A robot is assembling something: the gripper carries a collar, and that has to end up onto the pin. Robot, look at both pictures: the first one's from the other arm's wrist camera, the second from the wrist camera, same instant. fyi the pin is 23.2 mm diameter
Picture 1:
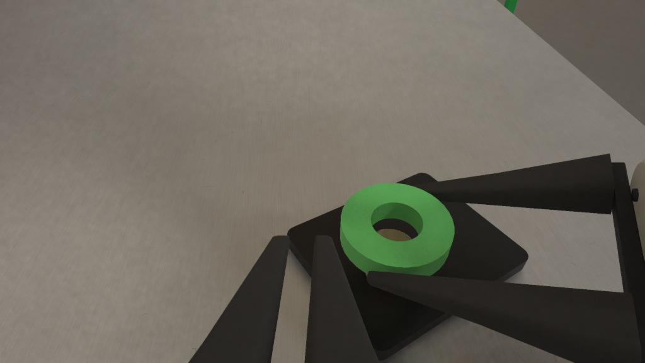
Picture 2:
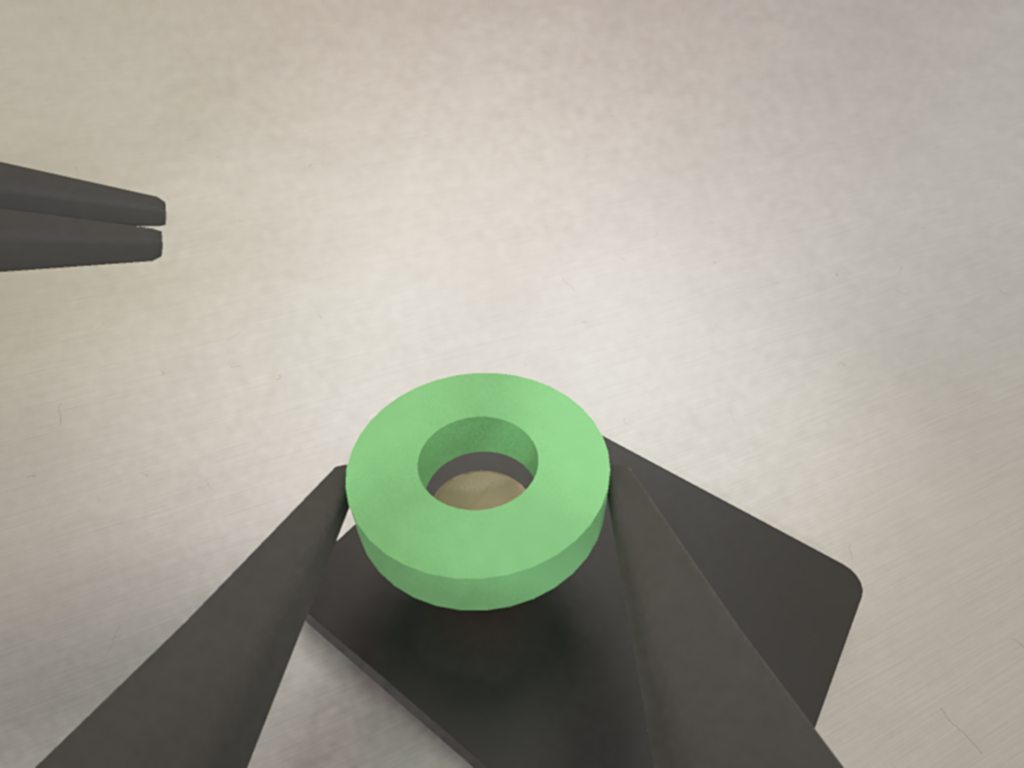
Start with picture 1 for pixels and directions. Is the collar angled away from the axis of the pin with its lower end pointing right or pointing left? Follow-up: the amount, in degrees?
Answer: 1.3° right
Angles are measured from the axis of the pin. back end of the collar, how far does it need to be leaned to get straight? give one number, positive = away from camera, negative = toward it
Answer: +2.6°
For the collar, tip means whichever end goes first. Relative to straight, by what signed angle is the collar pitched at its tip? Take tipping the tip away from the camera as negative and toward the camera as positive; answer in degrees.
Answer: -2.6°
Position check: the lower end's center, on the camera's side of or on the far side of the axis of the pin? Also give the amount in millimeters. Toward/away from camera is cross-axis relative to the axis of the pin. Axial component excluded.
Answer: 0.0 mm
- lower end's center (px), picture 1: (394, 236)
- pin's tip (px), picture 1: (392, 243)
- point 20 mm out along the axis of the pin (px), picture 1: (399, 213)
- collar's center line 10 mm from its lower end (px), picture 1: (396, 222)
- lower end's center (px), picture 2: (481, 494)
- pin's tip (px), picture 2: (481, 508)
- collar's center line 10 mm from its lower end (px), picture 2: (478, 463)
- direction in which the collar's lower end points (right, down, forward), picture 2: [0.02, 0.73, 0.68]
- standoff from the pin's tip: 4.8 mm
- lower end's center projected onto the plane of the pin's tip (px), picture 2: (481, 508)
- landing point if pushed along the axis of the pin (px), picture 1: (392, 243)
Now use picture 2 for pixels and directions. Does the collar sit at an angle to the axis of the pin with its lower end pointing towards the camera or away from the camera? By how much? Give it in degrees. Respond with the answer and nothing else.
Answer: 1.2° towards
